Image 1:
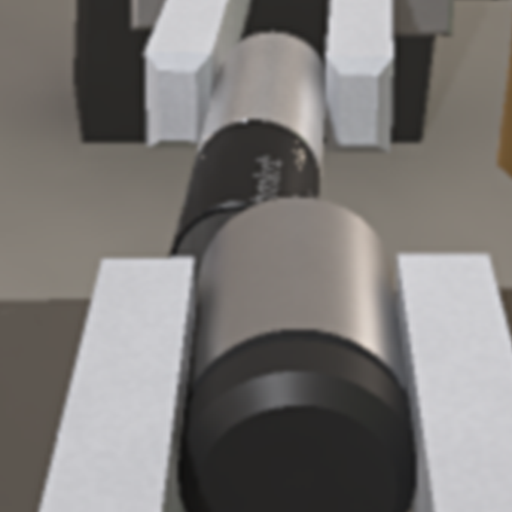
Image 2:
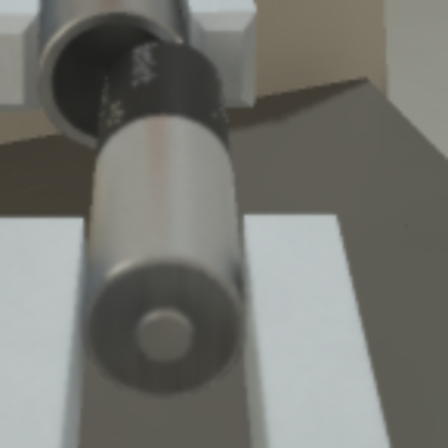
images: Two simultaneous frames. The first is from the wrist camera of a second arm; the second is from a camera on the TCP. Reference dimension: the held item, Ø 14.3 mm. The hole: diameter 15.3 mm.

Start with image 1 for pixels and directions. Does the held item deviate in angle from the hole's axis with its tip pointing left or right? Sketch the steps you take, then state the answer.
Tip at x=240, y=270
50 mm back along its center line: x=272, y=83
If it were straight, that would be at x=252, y=83
The difference has a component of 20.5 px right
At about 7.72 px/mm, that's 20.5 / 7.72 = 2.7 mm
Its rear end leans asin(2.7 / 50) = 3° that way, so its tip points left
So: left
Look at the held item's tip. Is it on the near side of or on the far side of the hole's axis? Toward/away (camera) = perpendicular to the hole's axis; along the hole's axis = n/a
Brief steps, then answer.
Image 1: tip at x=240, y=270, hole at x=296, y=283
Image 2: tip at x=163, y=95, hole at x=115, y=82
Let g be the gap along the axis, d the offset away from image 1's camera, and s the offset to the right in image 1
s ≈ -5.5 mm
In image 1 it looks 1.3 mm out along the axis: 0.49 g - 0.87 d - 0.03 s = 1.3
In image 2 it looks 2.0 mm out along the axis: 0.39 g + 0.92 d - 0.02 s = 2.0
Solving: g = 3.4 mm, d = 0.6 mm
So: far side
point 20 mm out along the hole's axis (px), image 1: x=295, y=192
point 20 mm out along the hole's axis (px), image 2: x=120, y=155
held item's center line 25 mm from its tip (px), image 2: x=163, y=194
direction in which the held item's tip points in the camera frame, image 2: [-0.04, -0.31, 0.95]
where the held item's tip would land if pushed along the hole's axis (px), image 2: x=161, y=84
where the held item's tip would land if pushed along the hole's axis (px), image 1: x=239, y=287
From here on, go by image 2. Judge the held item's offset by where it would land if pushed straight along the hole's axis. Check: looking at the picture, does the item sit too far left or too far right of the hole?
Too far right
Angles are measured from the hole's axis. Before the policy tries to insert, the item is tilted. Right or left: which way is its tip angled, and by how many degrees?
Right, 3 degrees
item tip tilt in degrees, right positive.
3
